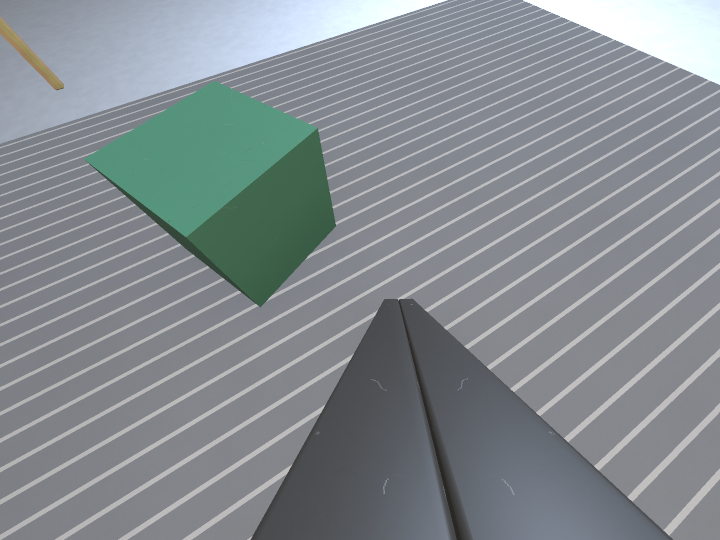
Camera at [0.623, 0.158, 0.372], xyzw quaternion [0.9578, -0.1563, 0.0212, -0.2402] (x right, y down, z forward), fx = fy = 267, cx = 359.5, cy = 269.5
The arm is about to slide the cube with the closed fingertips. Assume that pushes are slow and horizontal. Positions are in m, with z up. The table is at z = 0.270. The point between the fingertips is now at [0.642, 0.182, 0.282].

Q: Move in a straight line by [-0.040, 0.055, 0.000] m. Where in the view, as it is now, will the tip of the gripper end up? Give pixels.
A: [261, 226]

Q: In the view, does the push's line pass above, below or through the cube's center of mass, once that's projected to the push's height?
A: Through it

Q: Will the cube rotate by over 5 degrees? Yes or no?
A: No
